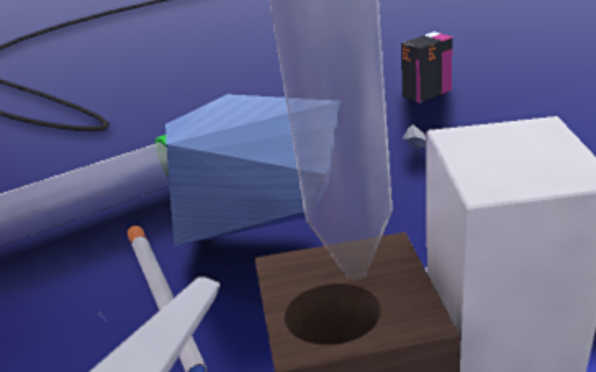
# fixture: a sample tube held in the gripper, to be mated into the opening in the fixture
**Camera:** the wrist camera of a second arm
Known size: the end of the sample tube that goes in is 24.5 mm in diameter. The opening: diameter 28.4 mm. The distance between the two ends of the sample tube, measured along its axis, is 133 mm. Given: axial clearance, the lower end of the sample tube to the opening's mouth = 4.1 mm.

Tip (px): (356, 274)
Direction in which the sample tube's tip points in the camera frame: [0.06, 0.76, 0.65]
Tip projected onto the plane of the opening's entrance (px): (357, 284)
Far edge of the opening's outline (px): (330, 283)
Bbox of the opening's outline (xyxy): [284, 283, 380, 344]
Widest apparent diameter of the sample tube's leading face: 20 px
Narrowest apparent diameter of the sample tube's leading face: 12 px
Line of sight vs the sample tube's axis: 54°

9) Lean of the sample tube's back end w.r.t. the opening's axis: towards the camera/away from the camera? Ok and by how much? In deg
0°

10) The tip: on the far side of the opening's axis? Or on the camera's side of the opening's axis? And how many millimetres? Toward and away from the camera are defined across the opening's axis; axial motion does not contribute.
12.3 mm to the far side

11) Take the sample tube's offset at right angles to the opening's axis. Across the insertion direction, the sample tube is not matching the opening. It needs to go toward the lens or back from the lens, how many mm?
Toward the lens, 12.3 mm.
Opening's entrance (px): (332, 312)
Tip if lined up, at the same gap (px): (331, 301)

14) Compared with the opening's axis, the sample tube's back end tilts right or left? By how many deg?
1° left
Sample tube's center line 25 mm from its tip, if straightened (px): (349, 201)
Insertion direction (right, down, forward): [0.04, 0.76, 0.64]
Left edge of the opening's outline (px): (284, 317)
